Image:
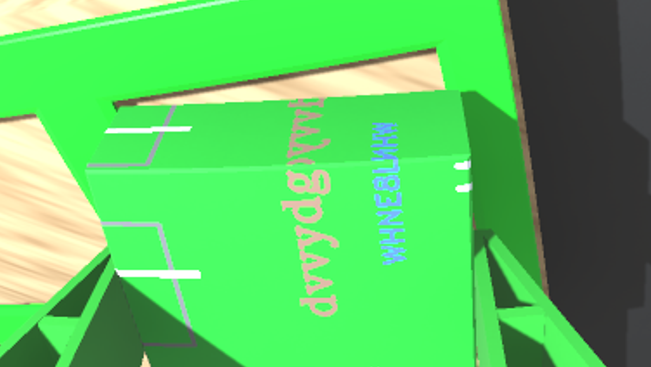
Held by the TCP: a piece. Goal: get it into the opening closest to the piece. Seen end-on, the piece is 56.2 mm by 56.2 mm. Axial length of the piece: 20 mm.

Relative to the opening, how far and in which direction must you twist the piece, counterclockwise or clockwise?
Twist it 8° counterclockwise.

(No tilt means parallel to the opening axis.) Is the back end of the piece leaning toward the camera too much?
Yes

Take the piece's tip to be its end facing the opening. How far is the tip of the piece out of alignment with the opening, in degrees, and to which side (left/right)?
2 degrees, right

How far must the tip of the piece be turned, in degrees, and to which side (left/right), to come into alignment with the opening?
2 degrees, left

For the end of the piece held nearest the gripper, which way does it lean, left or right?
left
